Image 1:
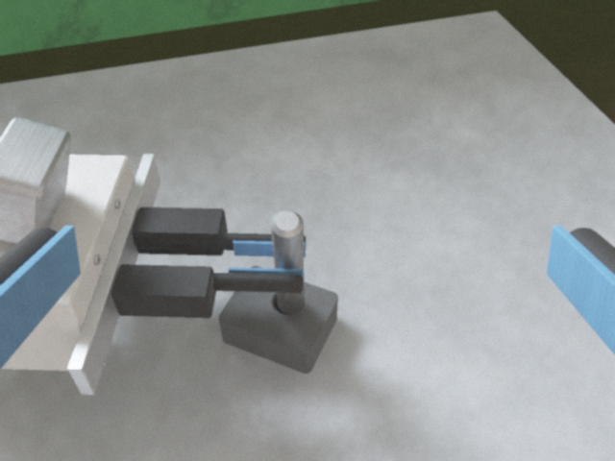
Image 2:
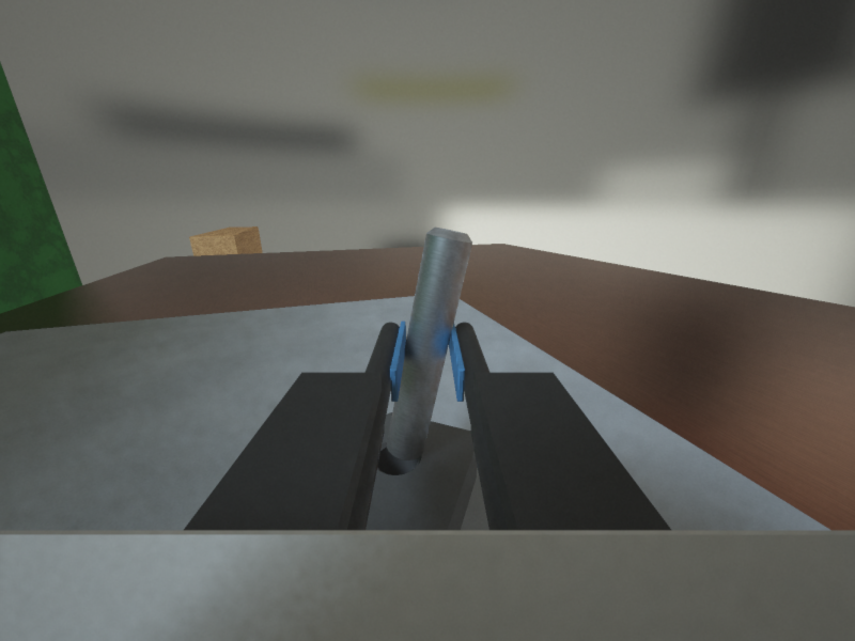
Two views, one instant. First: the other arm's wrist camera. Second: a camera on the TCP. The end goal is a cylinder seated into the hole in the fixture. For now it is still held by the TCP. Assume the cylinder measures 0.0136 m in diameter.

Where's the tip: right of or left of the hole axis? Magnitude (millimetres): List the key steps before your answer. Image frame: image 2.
Tip at [404, 450], hole at [397, 456]
Gap along the axis ≈ 1.1 mm
Pushed straight in, it lands at [404, 453]
Its miss has a component of 7.3 px right
Scale that way ≈ 2.8 px/mm
Offset = 7.3 / 2.8 = 2.6 mm
Answer: right, 2.6 mm

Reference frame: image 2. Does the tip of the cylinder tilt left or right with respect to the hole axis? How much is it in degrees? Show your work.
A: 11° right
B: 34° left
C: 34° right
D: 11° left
Tip at [404, 450]
50 mm back along its center line: [431, 321]
If it were straight, that would be at [400, 319]
The difference has a component of 31.2 px right
At about 3.22 px/mm, that's 31.2 / 3.22 = 9.7 mm
Its upper end leans asin(9.7 / 50) = 11° that way, so its tip points left
Answer: D

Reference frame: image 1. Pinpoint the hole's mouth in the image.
[288, 301]

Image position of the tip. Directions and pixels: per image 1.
[290, 304]

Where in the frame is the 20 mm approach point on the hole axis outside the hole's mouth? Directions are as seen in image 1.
[287, 276]

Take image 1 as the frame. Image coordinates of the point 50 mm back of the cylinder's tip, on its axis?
[288, 255]

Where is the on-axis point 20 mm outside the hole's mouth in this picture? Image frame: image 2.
[395, 408]

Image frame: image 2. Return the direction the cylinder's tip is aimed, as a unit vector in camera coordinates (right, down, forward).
[-0.19, 0.93, 0.31]

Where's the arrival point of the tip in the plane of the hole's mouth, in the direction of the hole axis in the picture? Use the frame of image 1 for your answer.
[290, 305]

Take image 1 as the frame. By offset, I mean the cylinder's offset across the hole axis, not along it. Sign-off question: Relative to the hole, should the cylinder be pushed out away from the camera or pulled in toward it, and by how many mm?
Out away from the camera, 2.6 mm

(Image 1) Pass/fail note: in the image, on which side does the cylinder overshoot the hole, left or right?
Right

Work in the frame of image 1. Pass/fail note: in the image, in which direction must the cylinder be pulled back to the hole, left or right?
Left
